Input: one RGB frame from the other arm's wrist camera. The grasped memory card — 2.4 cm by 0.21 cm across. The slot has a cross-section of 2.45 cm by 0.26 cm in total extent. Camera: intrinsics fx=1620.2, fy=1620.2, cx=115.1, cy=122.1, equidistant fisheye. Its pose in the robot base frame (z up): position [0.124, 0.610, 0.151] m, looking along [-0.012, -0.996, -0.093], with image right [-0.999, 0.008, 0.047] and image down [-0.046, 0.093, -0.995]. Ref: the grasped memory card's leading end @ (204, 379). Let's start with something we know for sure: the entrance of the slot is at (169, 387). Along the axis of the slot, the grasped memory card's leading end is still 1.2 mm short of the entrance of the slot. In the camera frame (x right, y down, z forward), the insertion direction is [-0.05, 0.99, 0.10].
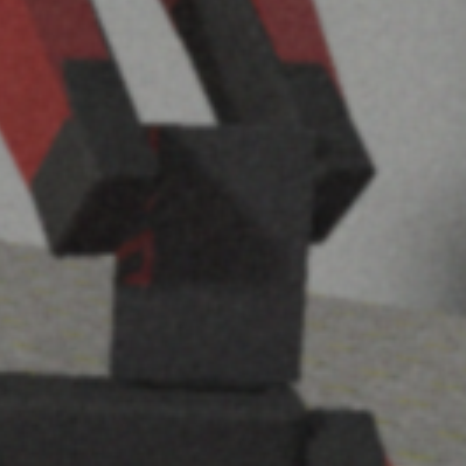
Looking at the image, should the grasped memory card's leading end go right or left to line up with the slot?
left
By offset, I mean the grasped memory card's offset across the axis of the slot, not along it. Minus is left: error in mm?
4.3 mm
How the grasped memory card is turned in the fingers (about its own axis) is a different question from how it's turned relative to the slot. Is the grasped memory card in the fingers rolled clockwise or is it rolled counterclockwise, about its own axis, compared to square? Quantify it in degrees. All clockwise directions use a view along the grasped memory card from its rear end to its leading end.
clockwise, 24°
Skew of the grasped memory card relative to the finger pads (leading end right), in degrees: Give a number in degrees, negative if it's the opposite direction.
0
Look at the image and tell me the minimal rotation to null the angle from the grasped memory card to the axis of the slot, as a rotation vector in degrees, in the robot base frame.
[0, 0, 0]
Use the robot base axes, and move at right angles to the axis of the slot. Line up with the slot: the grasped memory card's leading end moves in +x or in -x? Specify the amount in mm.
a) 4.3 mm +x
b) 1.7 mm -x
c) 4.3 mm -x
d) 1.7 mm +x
a
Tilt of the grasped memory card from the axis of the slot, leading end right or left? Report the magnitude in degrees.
0°
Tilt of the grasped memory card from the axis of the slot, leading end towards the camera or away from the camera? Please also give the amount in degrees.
0°
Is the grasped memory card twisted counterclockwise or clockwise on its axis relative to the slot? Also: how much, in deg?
counterclockwise, 3°
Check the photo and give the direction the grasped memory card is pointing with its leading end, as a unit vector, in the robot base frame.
[0.00, -0.01, -1.00]
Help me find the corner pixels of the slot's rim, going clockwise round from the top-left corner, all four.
(71, 380), (265, 388), (267, 394), (71, 386)
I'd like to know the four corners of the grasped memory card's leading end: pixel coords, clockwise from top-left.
(108, 375), (297, 379), (300, 384), (109, 379)
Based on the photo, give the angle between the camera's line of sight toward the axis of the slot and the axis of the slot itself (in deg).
75°
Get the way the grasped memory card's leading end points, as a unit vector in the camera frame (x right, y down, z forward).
[-0.05, 0.99, 0.10]
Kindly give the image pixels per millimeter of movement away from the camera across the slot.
2.1
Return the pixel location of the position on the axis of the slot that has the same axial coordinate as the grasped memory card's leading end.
(170, 378)
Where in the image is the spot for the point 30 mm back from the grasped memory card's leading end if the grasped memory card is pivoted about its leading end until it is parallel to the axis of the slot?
(218, 141)
